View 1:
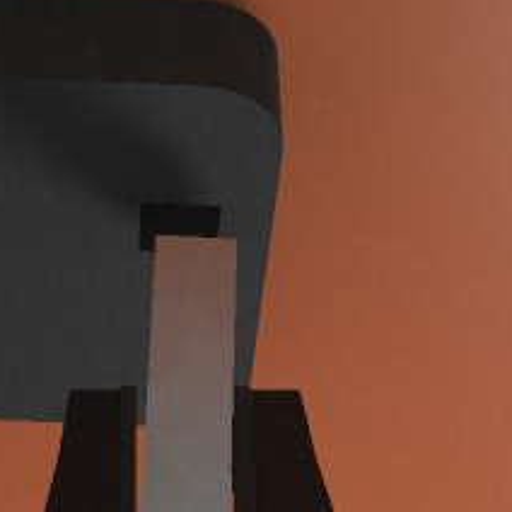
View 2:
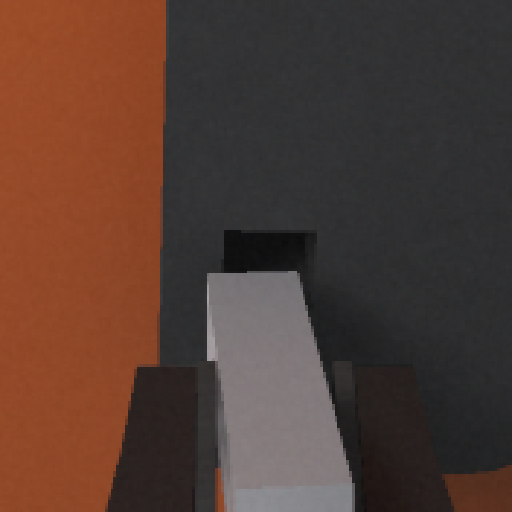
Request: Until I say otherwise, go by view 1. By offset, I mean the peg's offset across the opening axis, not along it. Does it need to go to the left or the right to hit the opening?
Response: left
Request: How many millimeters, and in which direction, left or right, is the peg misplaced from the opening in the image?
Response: 2 mm, right
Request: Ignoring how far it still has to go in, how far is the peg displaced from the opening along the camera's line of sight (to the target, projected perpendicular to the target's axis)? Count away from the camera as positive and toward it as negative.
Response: -2 mm
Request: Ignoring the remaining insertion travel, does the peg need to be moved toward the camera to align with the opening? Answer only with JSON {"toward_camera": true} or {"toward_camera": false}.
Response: {"toward_camera": false}
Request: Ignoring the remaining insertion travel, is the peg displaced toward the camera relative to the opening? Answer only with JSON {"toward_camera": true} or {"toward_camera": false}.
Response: {"toward_camera": true}
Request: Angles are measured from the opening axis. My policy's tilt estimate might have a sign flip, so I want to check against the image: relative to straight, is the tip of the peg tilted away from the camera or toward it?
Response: The tip is tilted toward the camera.
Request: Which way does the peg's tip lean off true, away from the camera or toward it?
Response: Toward
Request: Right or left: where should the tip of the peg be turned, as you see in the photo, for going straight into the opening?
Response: left
